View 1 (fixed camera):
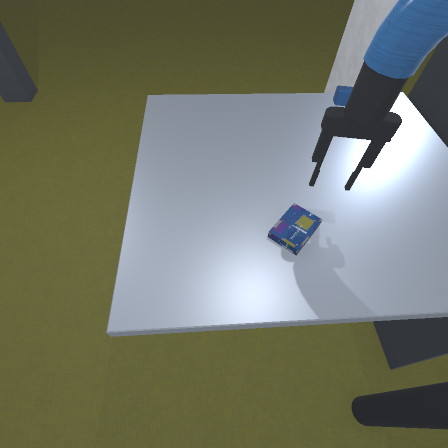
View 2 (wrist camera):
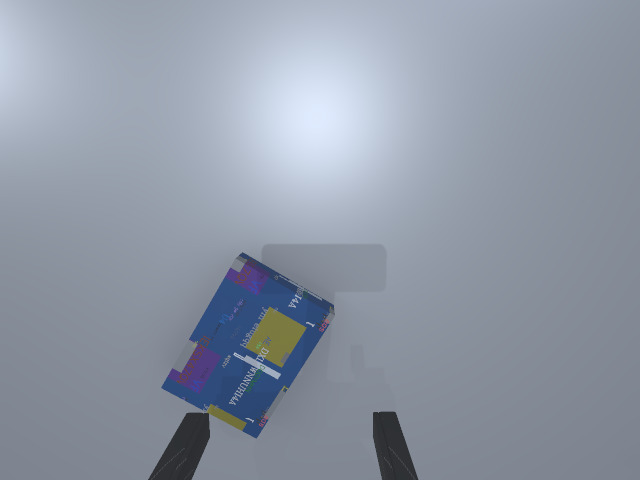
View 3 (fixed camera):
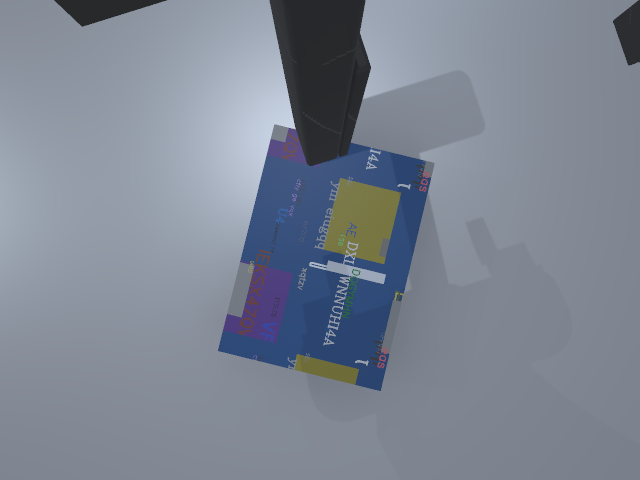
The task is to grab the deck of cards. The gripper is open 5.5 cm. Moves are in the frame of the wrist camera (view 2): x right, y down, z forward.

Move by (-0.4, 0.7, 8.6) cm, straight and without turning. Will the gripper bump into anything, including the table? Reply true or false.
false

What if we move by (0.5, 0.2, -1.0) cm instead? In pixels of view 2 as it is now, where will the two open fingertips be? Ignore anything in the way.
(217, 446) and (395, 445)

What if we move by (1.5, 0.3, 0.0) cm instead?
(255, 432) and (418, 431)

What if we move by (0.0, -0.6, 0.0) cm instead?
(209, 407) and (372, 406)

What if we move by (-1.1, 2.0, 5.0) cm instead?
(218, 412) and (333, 412)
